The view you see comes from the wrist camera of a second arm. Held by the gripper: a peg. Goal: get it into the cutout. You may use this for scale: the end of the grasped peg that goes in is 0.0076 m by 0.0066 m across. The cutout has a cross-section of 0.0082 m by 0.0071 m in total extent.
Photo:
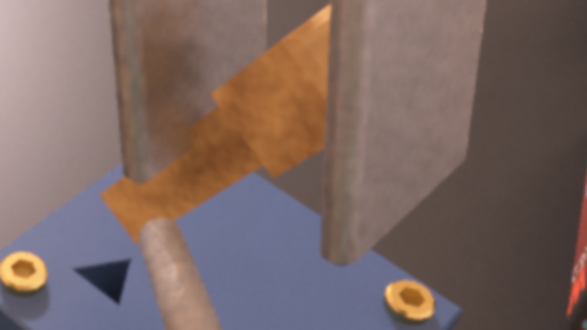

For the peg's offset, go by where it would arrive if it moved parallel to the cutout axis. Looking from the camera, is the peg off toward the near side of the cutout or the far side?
Far side
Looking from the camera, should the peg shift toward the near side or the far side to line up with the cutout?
Near side
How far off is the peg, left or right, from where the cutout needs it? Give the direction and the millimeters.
1 mm right
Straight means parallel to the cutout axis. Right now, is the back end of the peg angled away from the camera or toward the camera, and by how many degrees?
Toward the camera, 17 degrees
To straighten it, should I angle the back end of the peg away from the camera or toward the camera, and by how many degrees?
Away from the camera, 17 degrees
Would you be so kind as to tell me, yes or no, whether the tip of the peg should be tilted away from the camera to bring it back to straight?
No
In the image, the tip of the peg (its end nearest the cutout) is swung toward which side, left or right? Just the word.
left
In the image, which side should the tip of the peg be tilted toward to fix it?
Right
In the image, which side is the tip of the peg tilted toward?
Left
